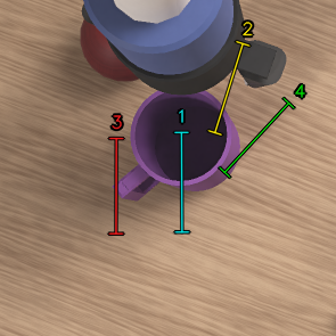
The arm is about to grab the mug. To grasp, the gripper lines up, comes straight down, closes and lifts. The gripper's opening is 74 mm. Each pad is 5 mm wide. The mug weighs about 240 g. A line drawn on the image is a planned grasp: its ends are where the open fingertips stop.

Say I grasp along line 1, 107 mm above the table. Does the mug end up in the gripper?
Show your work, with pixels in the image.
Open fingertips: [181, 132] and [182, 232]
Way in: clear.
Between the pads: nothing. They close 4 mm short of it.
Answer: No.
